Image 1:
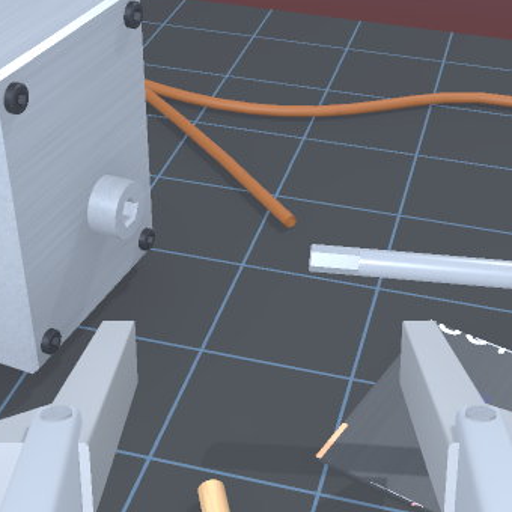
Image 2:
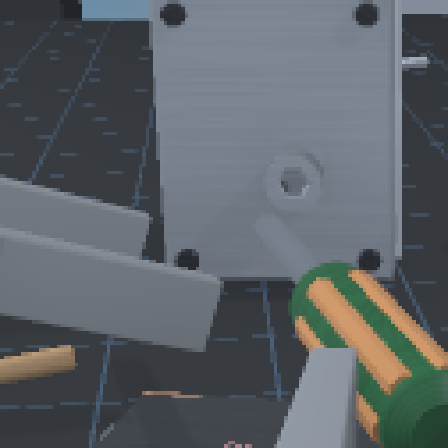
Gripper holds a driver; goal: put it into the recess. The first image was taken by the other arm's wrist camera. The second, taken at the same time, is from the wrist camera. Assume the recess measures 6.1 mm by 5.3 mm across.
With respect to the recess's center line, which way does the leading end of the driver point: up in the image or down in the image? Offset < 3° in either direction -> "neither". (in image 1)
Down
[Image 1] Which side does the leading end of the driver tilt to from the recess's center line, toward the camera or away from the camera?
Toward
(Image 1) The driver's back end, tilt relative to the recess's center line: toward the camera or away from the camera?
Away
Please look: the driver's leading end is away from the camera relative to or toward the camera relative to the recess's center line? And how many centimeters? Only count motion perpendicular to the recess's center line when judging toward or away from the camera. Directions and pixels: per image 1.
Toward, 0.20 cm
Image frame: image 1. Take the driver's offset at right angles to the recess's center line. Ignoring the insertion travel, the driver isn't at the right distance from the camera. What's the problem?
It's too close to the camera.
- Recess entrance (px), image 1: (130, 210)
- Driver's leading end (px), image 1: (309, 257)
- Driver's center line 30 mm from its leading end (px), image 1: (456, 270)
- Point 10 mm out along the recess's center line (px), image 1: (170, 221)
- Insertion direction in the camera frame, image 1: [-0.92, -0.27, 0.28]
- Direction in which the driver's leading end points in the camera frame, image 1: [-1.00, -0.09, 0.03]
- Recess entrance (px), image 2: (293, 184)
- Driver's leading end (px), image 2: (267, 226)
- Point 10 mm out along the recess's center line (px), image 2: (289, 194)
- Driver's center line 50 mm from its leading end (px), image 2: (332, 303)
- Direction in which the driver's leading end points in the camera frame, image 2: [-0.31, -0.34, 0.89]
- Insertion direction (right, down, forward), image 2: [0.00, -0.34, 0.94]
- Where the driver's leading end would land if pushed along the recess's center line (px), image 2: (286, 178)
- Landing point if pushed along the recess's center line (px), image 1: (126, 209)
